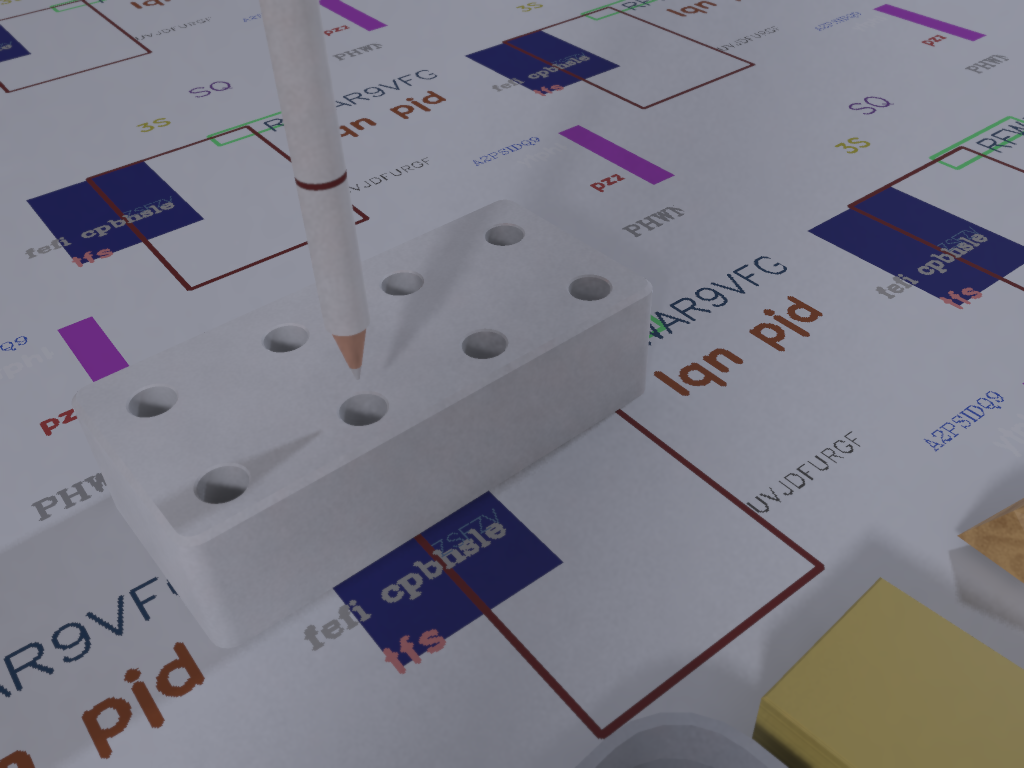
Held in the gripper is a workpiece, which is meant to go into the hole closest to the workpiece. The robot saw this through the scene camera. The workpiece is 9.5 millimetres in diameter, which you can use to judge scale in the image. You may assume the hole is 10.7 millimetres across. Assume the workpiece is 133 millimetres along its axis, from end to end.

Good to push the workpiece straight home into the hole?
Yes. It's lined up and straight, so guide it straight in.

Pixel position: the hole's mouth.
(362,408)

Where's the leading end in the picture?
(357,378)

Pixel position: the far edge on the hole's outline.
(360,392)

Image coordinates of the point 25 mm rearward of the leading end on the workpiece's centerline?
(340,283)

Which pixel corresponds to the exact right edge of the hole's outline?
(386,403)

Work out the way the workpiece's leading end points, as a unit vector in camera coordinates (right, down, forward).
[0.03, 0.76, 0.65]

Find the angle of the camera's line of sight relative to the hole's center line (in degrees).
49

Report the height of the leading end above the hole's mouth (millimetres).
8.6

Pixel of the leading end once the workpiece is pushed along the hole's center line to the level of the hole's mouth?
(362,407)
